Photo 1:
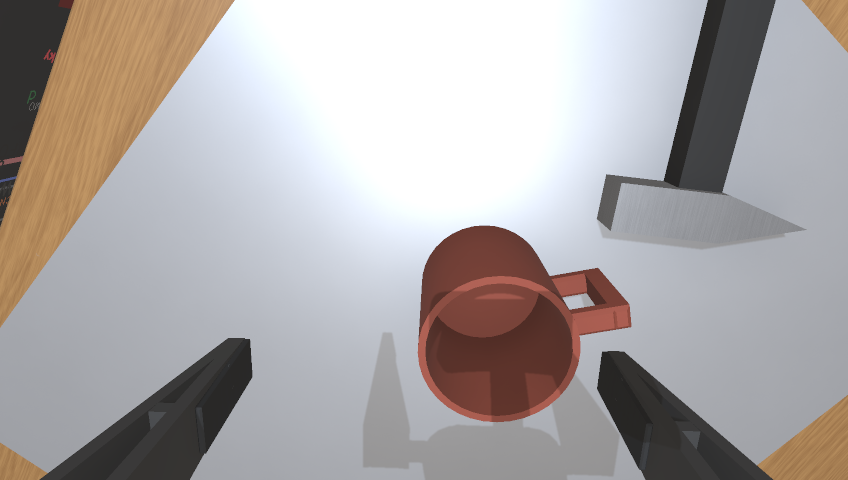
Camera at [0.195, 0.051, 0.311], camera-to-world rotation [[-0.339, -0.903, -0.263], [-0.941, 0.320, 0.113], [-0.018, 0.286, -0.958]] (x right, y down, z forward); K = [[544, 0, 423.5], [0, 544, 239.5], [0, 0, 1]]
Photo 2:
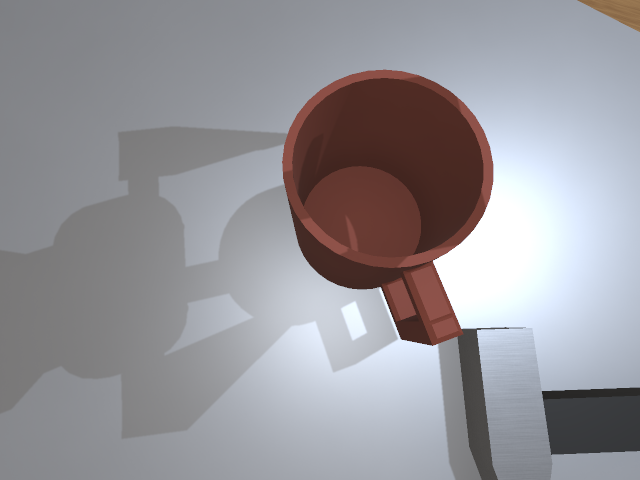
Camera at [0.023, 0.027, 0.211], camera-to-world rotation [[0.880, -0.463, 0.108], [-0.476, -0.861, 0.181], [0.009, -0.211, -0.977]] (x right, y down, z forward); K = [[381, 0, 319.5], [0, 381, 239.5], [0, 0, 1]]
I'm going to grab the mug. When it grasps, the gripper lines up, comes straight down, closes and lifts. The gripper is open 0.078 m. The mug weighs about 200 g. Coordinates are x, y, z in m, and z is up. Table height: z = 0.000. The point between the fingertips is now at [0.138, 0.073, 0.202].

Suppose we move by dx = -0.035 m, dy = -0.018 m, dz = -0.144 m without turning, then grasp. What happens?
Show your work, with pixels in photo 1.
Open fingertips: [409, 263] and [568, 268]
Their height above the table: 0.058 m
Way in: clear.
The fingers overlap it by 0.028 m from their tips.
They meet a corner or a slope.
That's too steep for friction to hold.
Answer: It slips out as the fingers close.
